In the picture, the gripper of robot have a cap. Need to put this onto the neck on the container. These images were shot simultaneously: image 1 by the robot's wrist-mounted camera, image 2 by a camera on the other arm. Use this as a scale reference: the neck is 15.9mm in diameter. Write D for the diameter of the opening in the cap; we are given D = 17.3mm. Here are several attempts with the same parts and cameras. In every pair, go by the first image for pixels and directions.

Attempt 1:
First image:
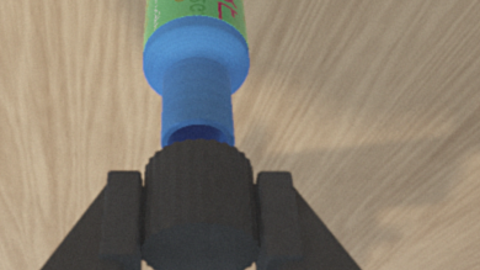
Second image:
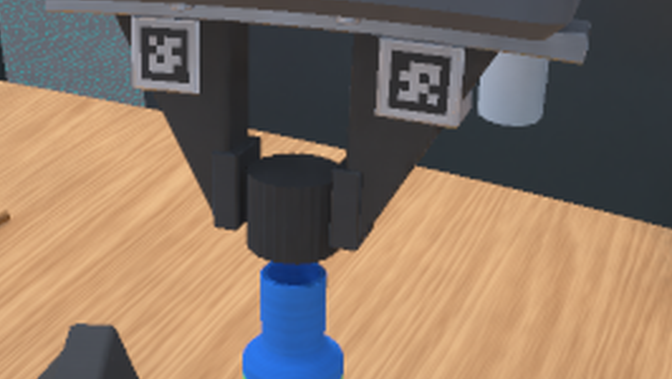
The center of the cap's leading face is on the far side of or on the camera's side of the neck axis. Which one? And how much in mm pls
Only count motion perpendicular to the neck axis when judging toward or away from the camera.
0 mm

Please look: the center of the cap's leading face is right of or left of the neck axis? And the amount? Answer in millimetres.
0 mm
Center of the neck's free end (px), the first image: [197, 144]

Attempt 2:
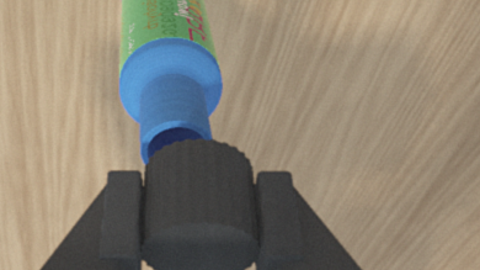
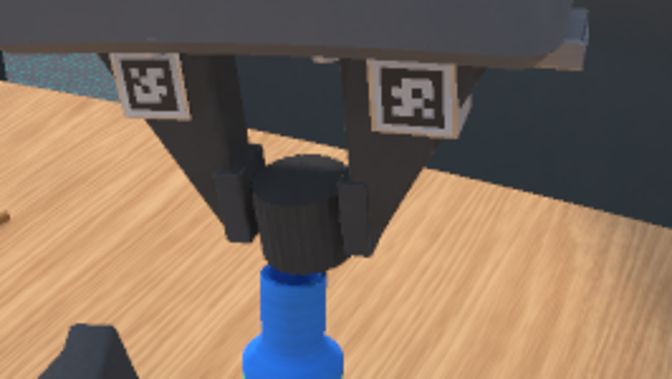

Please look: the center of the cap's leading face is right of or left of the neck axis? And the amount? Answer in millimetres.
Right, 4 mm
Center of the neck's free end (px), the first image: [177, 151]

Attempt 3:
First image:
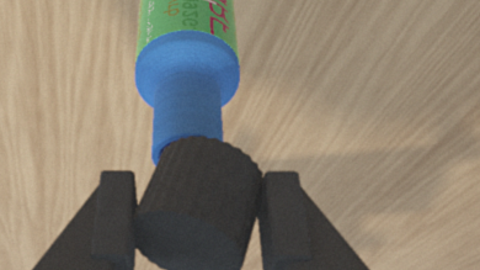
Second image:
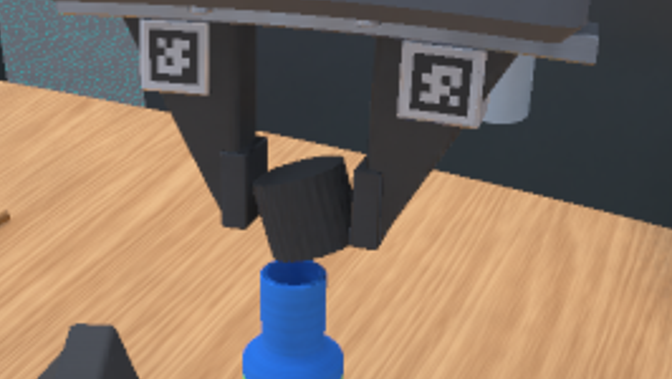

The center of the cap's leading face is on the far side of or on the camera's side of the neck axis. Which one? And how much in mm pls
Camera's side, 3 mm

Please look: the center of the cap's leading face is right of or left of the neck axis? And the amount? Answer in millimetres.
Right, 5 mm
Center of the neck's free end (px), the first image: [187, 157]

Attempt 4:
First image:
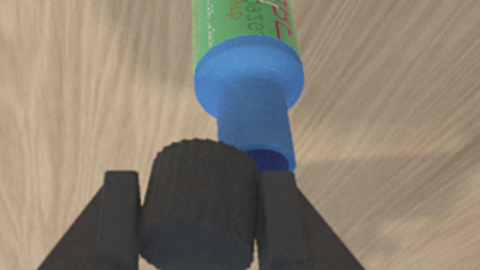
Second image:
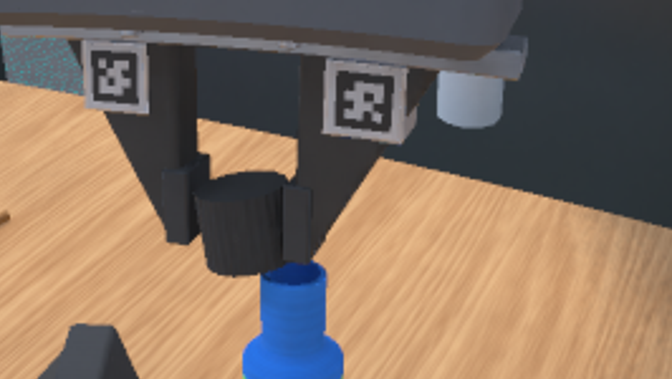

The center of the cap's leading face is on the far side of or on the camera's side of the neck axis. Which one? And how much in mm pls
Camera's side, 2 mm

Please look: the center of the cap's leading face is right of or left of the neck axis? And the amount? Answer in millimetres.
Left, 11 mm
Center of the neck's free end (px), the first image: [257, 168]

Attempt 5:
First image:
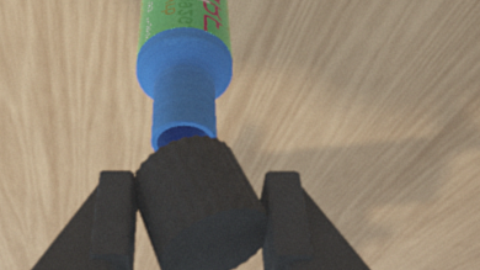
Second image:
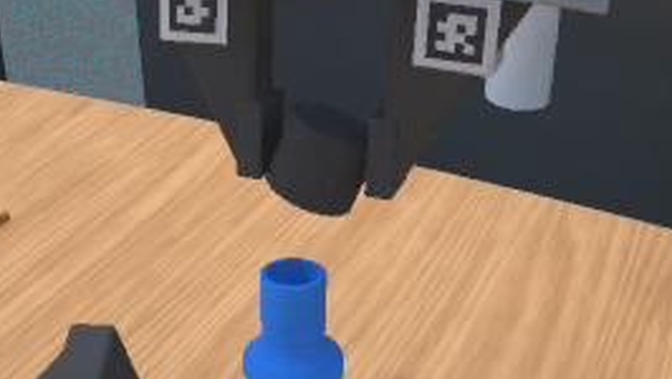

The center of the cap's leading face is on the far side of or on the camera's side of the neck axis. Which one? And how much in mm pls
Camera's side, 10 mm

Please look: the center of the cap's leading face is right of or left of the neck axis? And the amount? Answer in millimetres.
0 mm
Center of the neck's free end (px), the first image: [184, 143]

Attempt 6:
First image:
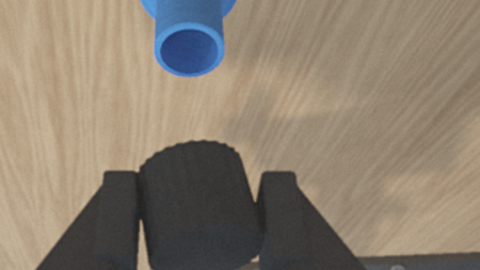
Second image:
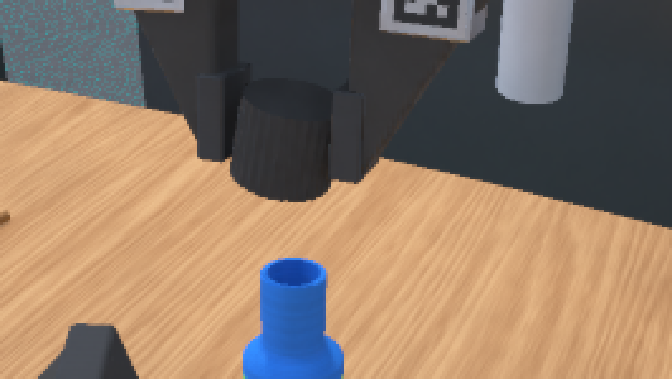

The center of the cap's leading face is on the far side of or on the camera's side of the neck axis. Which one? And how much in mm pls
Far side, 8 mm

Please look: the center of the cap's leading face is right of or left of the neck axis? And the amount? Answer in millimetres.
0 mm
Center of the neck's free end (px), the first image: [189, 52]
